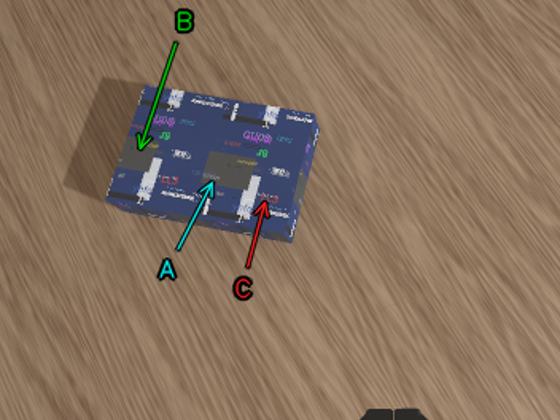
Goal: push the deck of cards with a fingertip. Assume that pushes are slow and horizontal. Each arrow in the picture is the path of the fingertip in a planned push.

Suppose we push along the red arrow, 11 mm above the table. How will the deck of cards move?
It slides, and turns counterclockwise by about 15° (seen from above).
